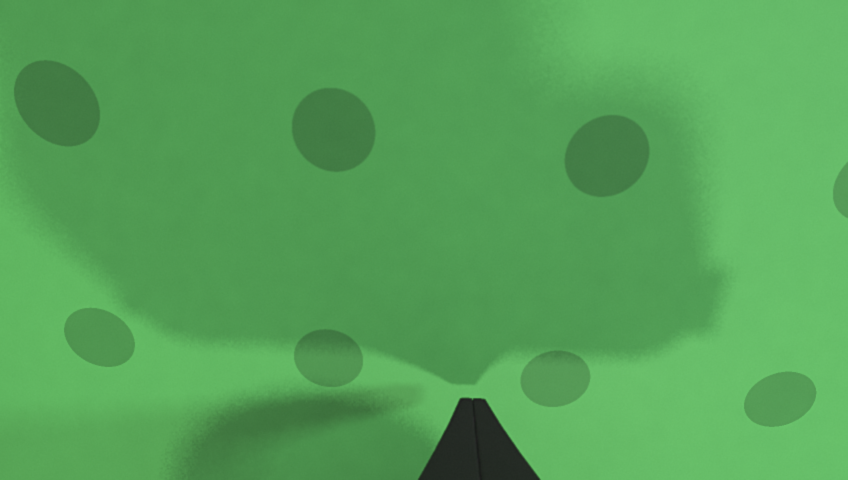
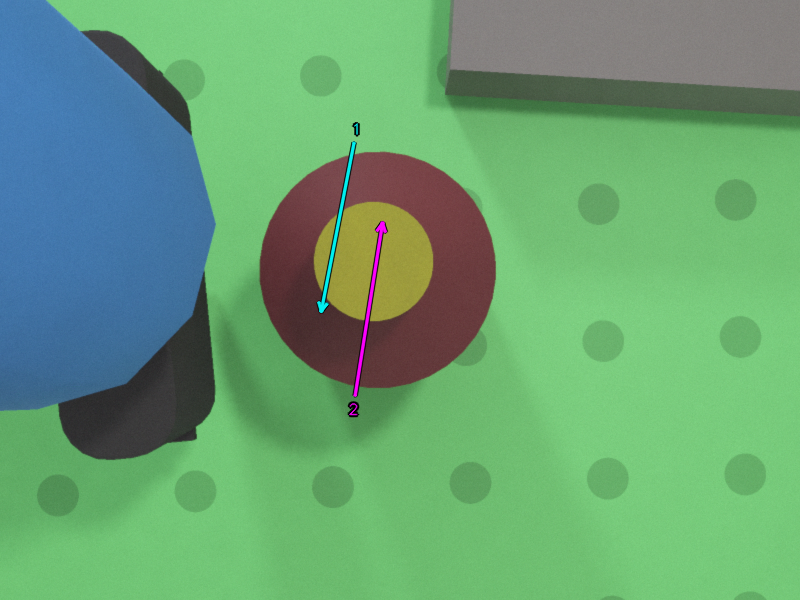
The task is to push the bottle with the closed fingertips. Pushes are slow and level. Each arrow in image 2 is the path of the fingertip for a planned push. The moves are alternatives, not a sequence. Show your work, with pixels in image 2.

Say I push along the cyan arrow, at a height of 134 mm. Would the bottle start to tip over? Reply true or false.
Center of mass: (380, 275)
Path: (353, 142) to (321, 311)
The push is 134 mm up, and the edge of the base is 33 mm past the center of mass.
Tipping takes table friction over about 0.2, and most tables have more.
Answer: true

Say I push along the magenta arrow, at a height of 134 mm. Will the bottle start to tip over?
Center of mass: (380, 275)
Path: (355, 395) to (382, 223)
The push is 134 mm up, and the edge of the base is 33 mm past the center of mass.
Tipping takes table friction over about 0.2, and most tables have more.
Answer: Yes.
